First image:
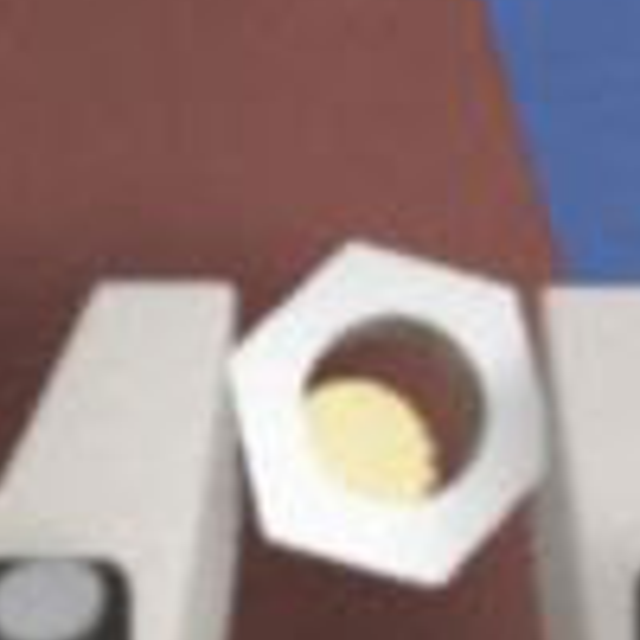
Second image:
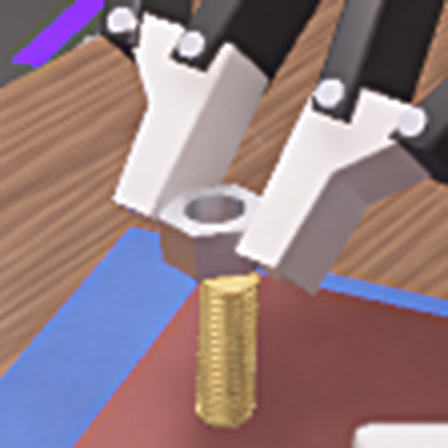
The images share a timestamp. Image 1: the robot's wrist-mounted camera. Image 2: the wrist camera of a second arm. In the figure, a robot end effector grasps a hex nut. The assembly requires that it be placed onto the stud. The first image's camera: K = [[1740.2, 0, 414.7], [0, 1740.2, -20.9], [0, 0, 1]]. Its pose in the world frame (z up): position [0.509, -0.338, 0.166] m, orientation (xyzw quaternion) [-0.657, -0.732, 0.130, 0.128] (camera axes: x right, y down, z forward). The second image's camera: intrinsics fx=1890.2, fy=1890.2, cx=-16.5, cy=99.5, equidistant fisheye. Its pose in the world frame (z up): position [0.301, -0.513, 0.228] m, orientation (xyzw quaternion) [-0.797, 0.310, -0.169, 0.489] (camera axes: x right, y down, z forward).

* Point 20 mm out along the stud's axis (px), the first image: (344, 419)
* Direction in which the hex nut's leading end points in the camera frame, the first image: [-0.13, 0.35, 0.93]
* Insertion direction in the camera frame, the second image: [0.03, 0.89, 0.46]
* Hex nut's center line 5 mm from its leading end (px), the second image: (216, 228)
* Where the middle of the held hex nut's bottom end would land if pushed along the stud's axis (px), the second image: (217, 277)
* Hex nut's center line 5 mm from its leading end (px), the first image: (386, 416)
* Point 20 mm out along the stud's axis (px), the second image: (234, 171)
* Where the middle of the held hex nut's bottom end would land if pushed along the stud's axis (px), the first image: (377, 434)

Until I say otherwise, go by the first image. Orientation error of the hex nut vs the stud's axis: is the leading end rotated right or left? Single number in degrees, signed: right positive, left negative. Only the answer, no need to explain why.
-6

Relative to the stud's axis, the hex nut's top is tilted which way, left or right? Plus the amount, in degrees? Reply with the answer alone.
6° right
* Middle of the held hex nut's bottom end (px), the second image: (218, 255)
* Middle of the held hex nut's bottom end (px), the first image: (377, 426)
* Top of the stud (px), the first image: (351, 460)

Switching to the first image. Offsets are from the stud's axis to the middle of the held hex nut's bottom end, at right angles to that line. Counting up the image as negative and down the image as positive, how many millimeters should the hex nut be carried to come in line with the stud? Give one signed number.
+1.5 mm
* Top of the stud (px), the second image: (230, 276)
